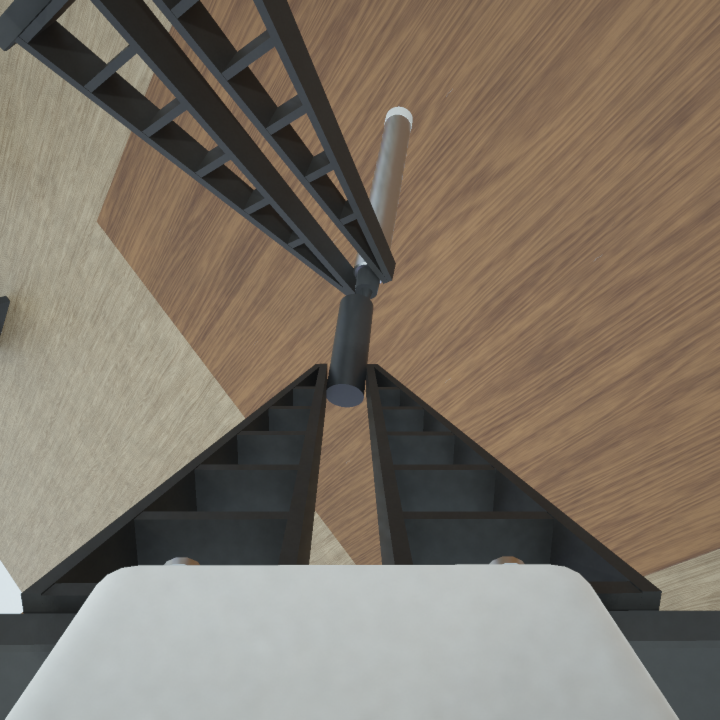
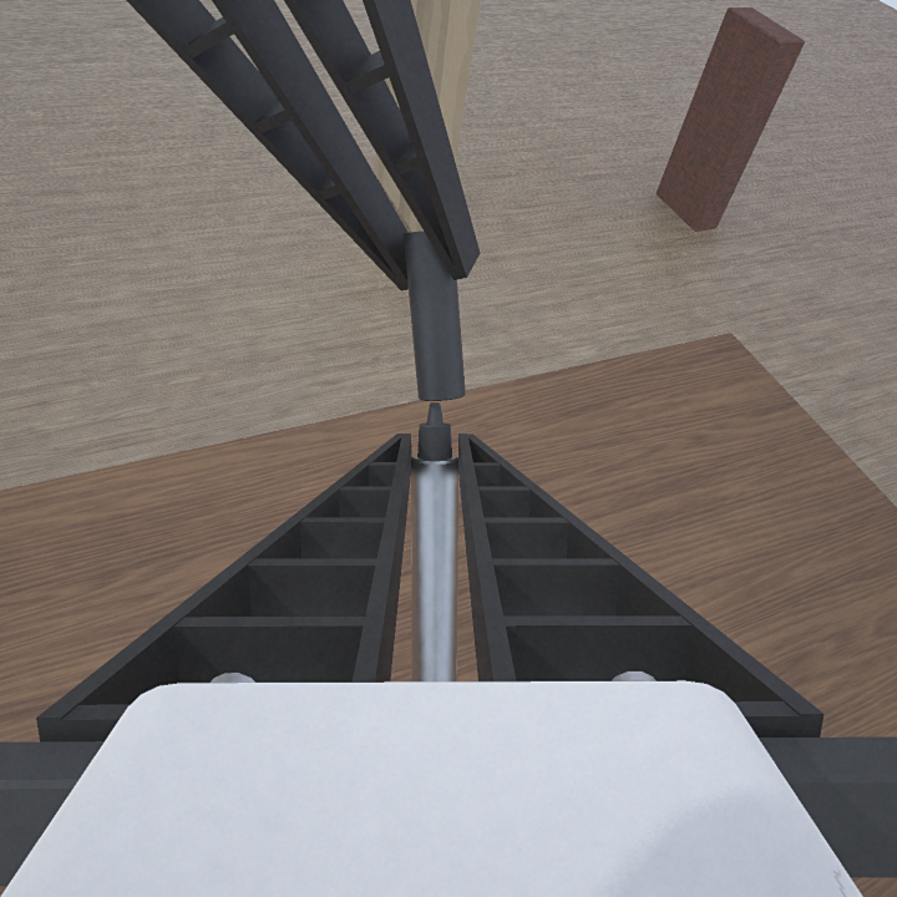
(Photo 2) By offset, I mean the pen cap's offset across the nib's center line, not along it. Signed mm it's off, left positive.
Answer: -1.8 mm
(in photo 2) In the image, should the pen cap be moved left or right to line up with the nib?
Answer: Left
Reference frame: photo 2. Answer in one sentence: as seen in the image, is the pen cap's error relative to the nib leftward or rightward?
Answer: Its error is rightward.
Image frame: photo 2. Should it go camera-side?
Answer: No.
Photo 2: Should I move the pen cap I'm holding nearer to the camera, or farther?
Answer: I should move it farther.
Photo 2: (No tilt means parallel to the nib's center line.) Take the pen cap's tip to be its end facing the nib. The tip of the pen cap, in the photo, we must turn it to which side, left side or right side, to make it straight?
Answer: left
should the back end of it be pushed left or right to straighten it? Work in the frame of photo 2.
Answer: right
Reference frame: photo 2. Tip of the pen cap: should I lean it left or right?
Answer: Left.
